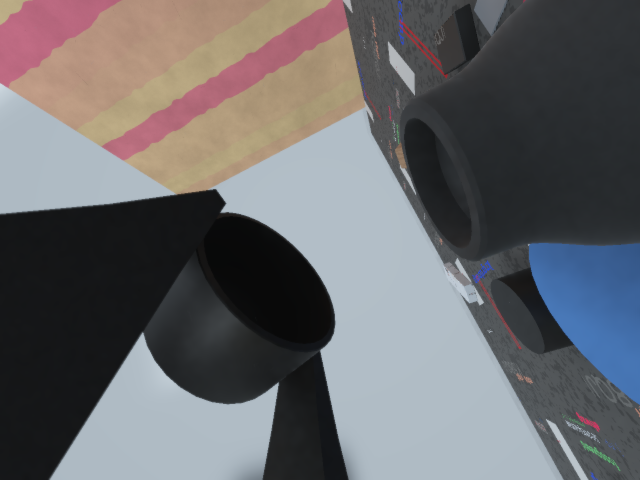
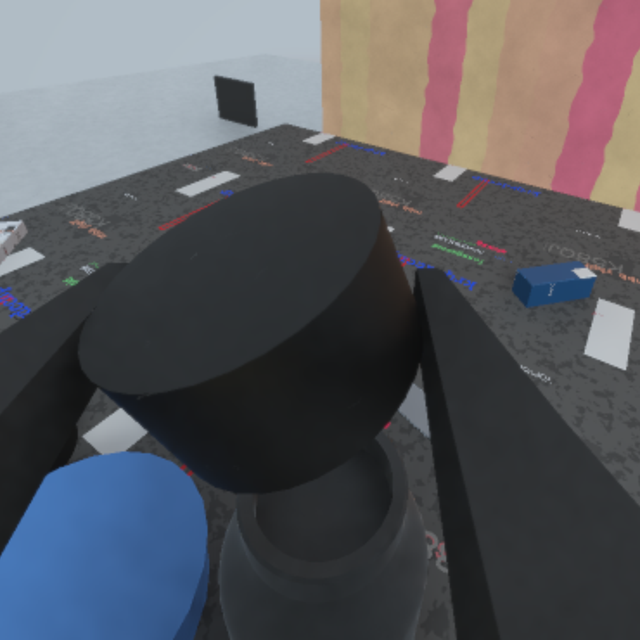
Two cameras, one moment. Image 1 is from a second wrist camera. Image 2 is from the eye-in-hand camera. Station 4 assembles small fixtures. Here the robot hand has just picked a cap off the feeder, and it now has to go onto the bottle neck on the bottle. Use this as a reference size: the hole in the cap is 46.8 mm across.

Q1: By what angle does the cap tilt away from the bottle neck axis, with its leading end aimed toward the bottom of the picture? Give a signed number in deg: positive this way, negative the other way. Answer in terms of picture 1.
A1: -20

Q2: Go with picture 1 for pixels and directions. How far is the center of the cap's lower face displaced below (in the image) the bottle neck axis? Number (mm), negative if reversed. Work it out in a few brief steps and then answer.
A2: Leading end at [276, 272], bottle neck at [432, 185]
Gap along the axis ≈ 50.4 mm
Pushed straight on, it lands at [442, 203]
Its miss has a component of 19.6 px toward the bottom of the picture
Scale that way ≈ 3.73 px/mm
Offset = 19.6 / 3.73 = 5.3 mm
Answer: 5.3

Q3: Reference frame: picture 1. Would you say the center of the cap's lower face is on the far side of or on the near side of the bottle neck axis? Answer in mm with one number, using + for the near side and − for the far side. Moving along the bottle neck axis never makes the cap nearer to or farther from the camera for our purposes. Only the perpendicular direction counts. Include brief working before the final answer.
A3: Picture 1: leading end at [276, 272], bottle neck at [432, 185]
Picture 2: leading end at [298, 355], bottle neck at [324, 480]
Let g be the gap along the axis, d the offset away from picture 1's camera, and s the offset downward in picture 1
s ≈ 5.2 mm
In picture 1 it looks 48.0 mm out along the axis: 0.96 g + 0.27 d - 0.01 s = 48.0
In picture 2 it looks 21.8 mm out along the axis: 0.49 g + 0.8 d - 0.34 s = 21.8
Solving: g = 50.5 mm, d = -1.4 mm
Answer: 1.4

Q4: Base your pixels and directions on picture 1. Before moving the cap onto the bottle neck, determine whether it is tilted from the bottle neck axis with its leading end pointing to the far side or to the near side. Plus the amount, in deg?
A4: Near side, 7°

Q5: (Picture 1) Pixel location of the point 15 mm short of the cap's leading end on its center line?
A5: [247, 301]

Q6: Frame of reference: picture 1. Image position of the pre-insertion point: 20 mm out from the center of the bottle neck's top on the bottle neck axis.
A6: [363, 215]

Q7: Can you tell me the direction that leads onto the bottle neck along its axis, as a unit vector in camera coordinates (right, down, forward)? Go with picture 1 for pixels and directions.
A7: [0.90, -0.39, -0.20]

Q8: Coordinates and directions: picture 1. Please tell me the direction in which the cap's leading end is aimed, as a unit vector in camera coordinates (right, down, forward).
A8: [0.69, -0.66, -0.30]

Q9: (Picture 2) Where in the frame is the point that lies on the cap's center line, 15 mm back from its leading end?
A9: [264, 303]

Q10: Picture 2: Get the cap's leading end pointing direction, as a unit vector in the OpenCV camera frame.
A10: [0.31, 0.78, 0.54]

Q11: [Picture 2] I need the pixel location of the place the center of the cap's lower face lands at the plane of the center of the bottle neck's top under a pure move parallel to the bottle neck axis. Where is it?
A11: [308, 496]

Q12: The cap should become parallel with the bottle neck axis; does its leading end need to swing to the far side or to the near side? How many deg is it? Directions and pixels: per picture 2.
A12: Near side, 1°

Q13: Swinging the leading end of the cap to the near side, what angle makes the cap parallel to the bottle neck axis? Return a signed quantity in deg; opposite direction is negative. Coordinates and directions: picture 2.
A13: 1
